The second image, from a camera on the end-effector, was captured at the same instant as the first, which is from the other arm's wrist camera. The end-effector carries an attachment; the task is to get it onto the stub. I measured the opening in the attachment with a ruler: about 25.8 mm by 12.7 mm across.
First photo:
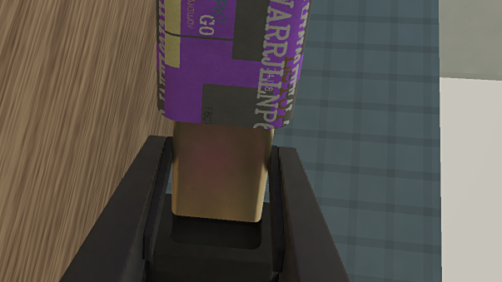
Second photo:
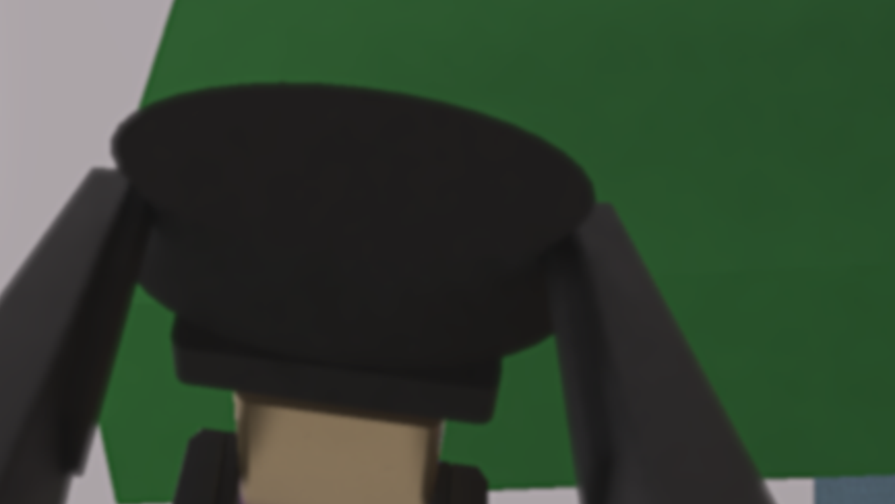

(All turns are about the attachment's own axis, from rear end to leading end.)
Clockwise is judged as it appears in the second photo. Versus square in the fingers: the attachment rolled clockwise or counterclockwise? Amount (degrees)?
clockwise, 4°

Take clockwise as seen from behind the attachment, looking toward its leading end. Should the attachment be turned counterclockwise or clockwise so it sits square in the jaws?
counterclockwise

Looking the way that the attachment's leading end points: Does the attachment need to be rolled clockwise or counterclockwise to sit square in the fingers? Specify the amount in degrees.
counterclockwise, 4°
